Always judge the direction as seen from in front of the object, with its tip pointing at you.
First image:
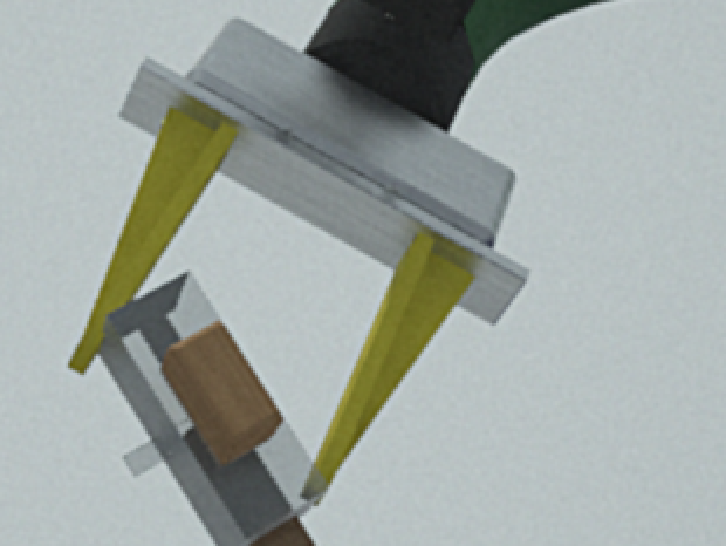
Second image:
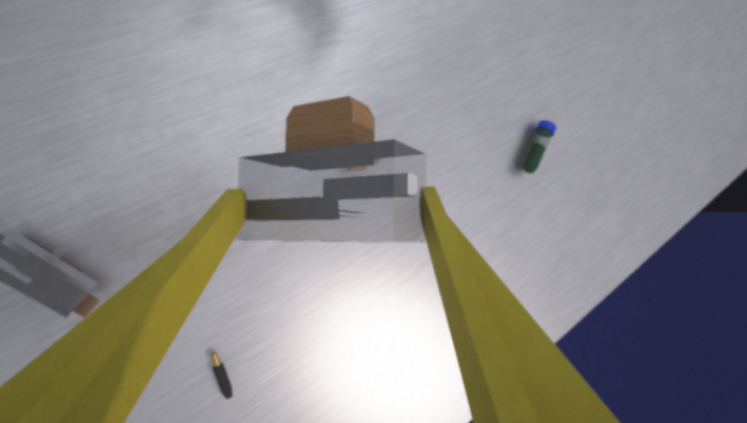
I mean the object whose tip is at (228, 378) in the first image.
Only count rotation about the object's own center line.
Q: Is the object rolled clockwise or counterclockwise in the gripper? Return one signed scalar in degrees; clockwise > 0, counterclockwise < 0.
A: 30
